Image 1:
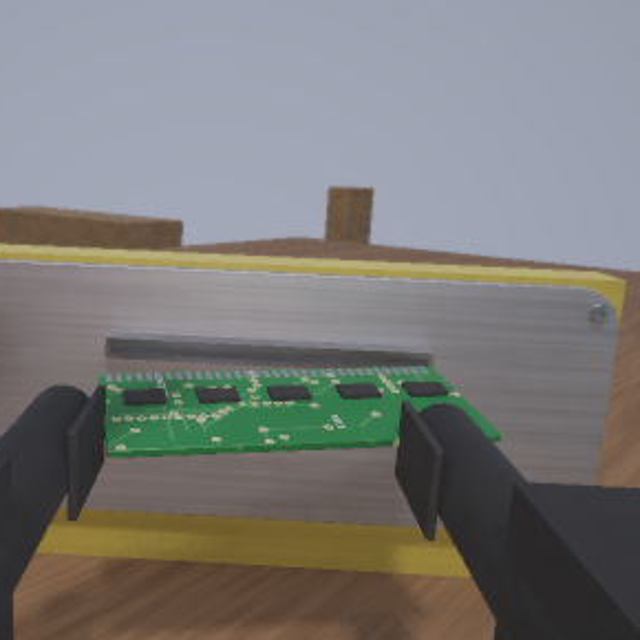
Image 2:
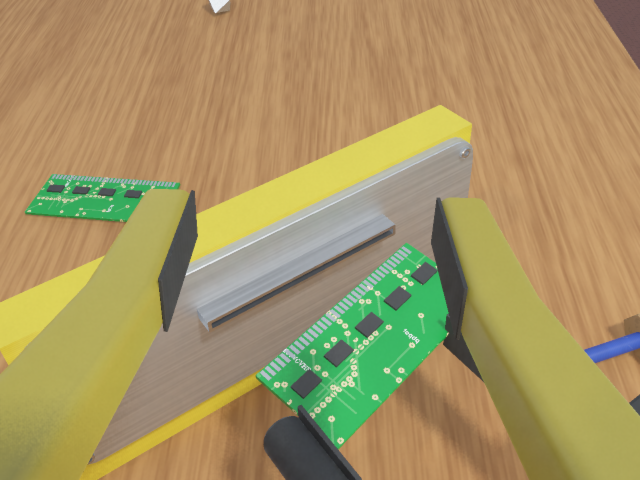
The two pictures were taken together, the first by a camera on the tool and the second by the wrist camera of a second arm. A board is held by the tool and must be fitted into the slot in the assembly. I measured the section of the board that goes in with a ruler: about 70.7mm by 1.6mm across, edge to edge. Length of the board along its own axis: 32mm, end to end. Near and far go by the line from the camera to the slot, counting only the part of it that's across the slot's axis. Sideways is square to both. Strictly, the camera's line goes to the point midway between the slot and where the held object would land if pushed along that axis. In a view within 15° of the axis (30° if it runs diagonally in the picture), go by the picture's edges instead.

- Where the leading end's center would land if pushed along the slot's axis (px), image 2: [307, 275]
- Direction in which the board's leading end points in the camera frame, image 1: [-0.17, -0.39, 0.91]
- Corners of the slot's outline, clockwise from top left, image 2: [213, 322], [391, 228], [391, 234], [214, 327]
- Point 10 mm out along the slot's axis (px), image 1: [269, 366]
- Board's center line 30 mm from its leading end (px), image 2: [412, 363]
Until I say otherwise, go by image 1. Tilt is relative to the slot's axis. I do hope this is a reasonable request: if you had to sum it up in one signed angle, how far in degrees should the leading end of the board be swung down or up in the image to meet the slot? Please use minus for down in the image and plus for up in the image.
-9.9°
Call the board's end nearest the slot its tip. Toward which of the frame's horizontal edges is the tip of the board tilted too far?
Toward the top edge
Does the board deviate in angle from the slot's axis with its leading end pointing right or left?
Left
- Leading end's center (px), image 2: [336, 304]
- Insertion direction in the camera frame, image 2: [-0.57, -0.53, 0.62]
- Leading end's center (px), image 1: [270, 373]
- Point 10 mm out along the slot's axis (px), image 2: [325, 293]
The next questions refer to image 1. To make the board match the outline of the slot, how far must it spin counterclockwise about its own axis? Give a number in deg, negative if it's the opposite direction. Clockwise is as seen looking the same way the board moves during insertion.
-0.2
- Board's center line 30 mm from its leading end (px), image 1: [310, 442]
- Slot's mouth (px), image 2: [308, 275]
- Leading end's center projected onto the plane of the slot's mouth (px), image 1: [267, 355]
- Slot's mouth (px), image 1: [268, 356]
